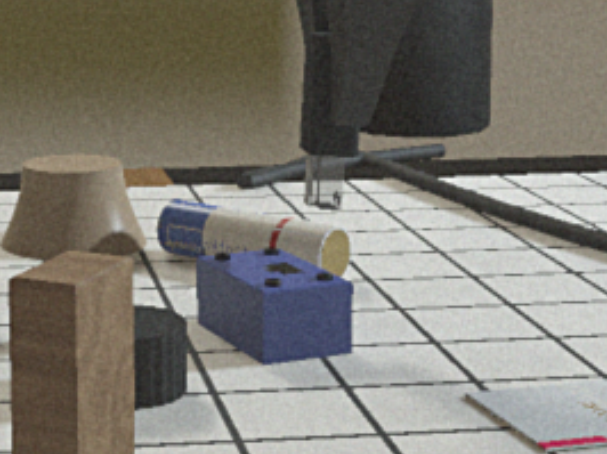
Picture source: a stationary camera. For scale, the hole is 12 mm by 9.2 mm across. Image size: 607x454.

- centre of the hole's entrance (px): (284, 268)
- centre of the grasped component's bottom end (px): (325, 205)
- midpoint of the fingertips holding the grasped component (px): (339, 121)
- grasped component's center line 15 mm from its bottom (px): (328, 152)
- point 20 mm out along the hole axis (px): (284, 196)
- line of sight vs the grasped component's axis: 80°
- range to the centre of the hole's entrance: 42.7 cm
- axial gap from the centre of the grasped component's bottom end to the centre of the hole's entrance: 15.1 mm
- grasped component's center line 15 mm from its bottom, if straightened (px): (325, 152)
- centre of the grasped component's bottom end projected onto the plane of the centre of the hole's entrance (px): (324, 258)

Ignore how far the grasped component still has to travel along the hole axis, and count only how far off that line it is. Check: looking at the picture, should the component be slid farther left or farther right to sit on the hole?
Farther left

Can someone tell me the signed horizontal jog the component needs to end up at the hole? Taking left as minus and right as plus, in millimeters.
-11.0 mm

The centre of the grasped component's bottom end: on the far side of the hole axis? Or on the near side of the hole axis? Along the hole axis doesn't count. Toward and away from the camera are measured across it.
far side

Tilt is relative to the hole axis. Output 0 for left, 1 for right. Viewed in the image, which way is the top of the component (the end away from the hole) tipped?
1

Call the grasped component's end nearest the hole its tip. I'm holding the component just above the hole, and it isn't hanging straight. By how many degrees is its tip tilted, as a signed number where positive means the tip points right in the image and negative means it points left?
-3°
